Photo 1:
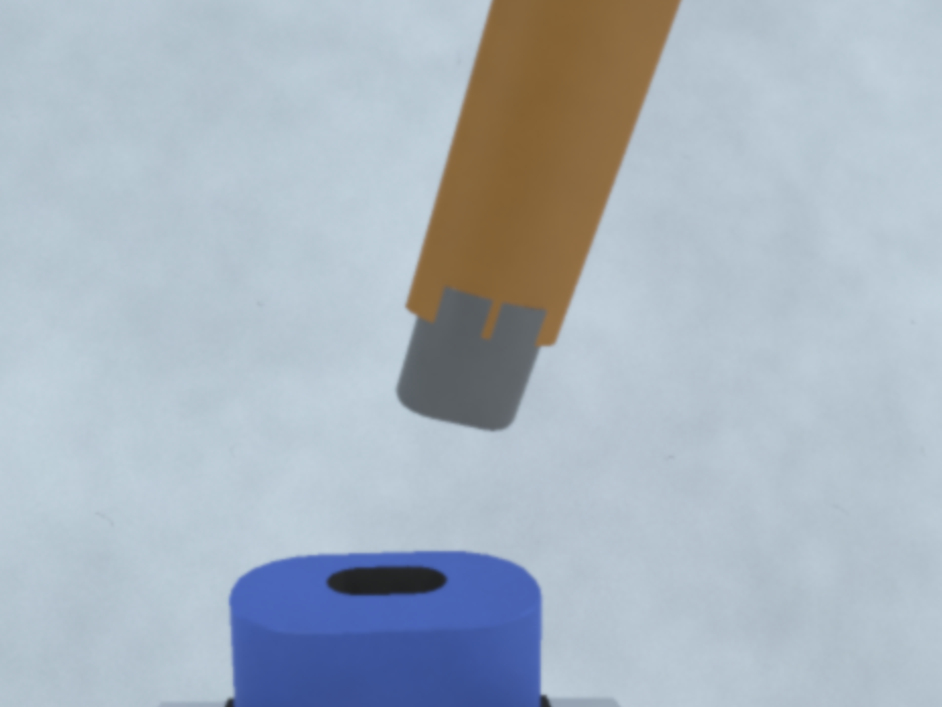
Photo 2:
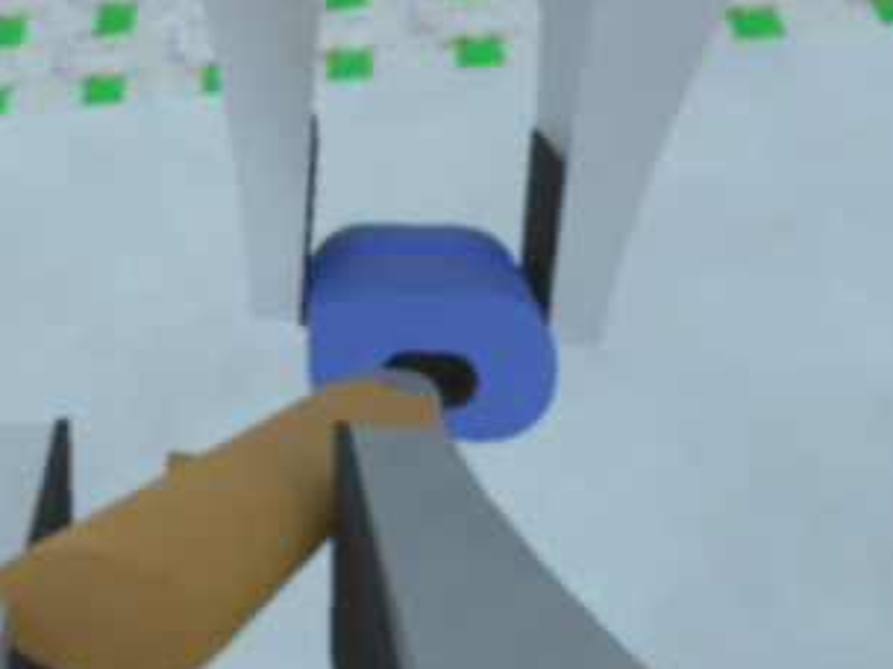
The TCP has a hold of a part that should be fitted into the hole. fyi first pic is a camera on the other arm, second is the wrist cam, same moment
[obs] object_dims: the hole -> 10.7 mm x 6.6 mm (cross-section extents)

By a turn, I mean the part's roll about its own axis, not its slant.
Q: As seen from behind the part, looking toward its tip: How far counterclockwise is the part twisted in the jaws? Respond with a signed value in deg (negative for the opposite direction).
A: -3
